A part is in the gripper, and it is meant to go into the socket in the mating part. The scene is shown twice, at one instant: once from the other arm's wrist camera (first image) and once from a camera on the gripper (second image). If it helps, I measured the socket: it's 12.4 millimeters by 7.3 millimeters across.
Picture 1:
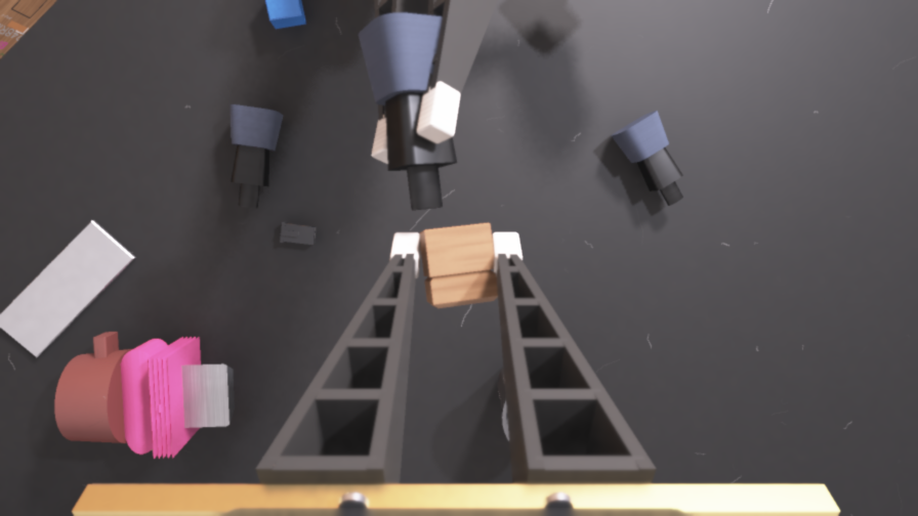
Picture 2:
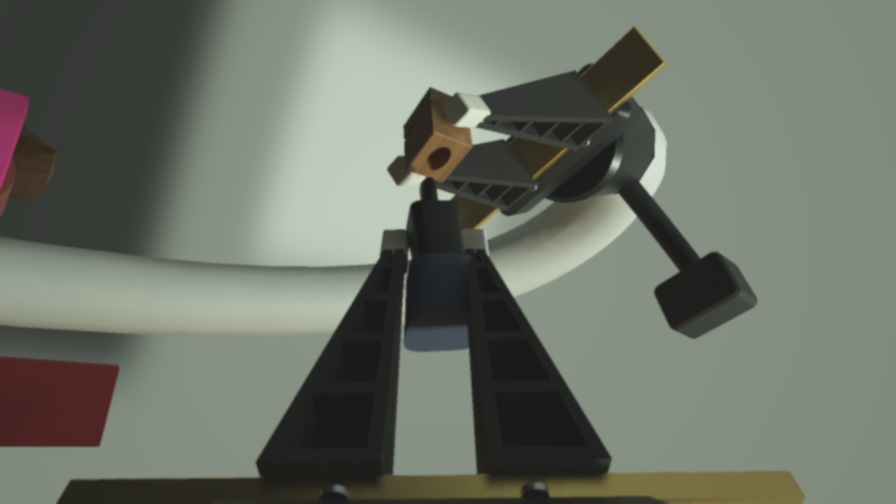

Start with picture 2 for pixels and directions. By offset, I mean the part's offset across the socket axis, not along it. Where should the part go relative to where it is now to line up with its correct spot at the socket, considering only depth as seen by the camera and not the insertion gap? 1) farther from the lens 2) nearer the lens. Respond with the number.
2

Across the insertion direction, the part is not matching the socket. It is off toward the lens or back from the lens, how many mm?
Back from the lens, 6.0 mm.

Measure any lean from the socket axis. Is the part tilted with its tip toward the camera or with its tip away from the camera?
It's tilted 2° with its tip toward the camera.

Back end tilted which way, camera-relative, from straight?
Away from the camera.

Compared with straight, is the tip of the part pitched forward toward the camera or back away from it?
The tip is pitched forward toward the camera.

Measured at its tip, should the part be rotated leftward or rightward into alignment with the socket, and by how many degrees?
Rightward, 3°

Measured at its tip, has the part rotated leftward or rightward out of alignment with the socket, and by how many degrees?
Leftward, 3°

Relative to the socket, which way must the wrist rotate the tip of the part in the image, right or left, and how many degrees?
Right, 3 degrees

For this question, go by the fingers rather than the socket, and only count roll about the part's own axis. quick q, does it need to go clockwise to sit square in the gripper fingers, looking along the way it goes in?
no

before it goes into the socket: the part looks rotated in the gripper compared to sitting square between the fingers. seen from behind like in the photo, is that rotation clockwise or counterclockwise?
clockwise

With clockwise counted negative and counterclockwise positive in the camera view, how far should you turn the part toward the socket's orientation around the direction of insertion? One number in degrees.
-21°

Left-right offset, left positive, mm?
4.4 mm

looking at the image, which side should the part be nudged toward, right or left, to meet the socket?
right
